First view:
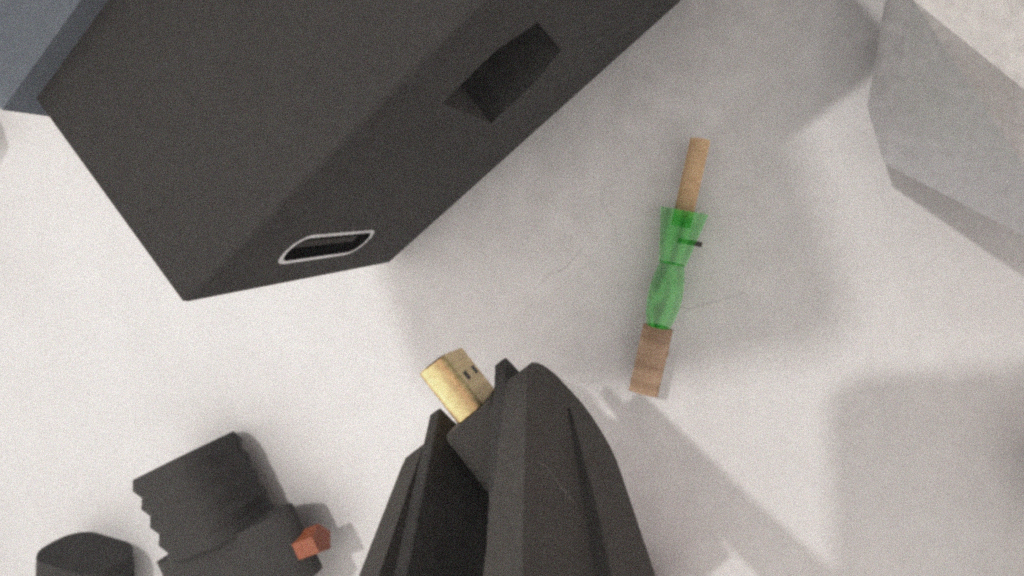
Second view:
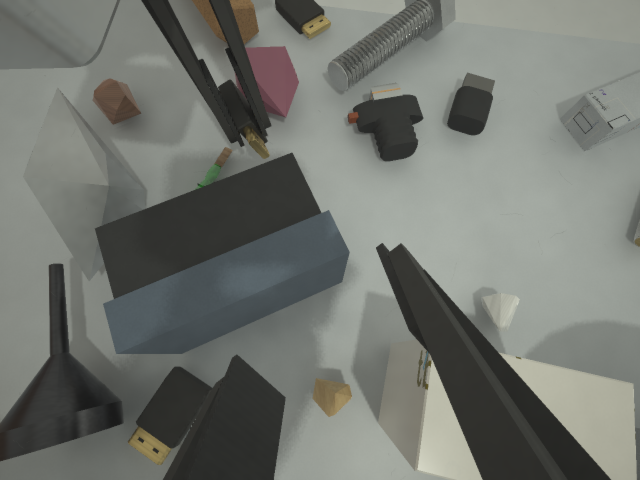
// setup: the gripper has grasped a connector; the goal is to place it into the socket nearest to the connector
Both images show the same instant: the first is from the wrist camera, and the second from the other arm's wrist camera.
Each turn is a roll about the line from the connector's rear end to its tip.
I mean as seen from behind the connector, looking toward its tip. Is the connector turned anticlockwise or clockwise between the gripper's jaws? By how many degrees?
10.7° clockwise
